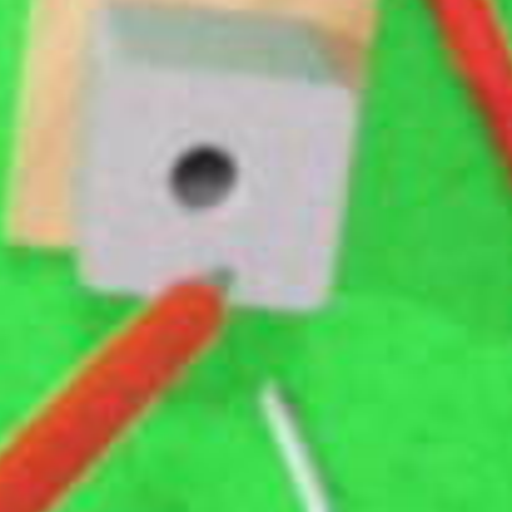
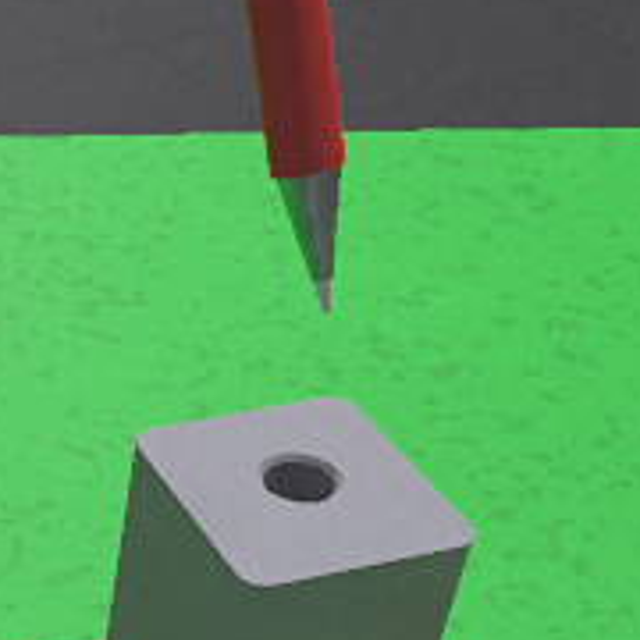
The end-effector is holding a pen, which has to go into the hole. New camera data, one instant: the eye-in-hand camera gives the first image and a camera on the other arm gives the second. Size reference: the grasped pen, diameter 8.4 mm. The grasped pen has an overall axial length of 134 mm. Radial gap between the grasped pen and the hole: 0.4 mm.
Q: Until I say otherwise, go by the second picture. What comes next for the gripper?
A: Swing the pen's back end 20° right and 17° toward the camera, pivoting on its leading end. Move the pen 1 mm right and 3 mm away from the camera. Then push it straight in.
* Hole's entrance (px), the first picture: (206, 181)
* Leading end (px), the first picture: (237, 262)
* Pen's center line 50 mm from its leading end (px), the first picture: (75, 427)
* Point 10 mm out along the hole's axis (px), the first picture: (213, 203)
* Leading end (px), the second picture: (327, 313)
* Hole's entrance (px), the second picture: (300, 477)
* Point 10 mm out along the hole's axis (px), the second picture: (316, 409)
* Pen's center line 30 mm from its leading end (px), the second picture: (290, 37)
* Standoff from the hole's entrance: 25 mm
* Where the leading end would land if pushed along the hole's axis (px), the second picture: (286, 491)
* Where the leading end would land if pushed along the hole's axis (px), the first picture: (219, 204)
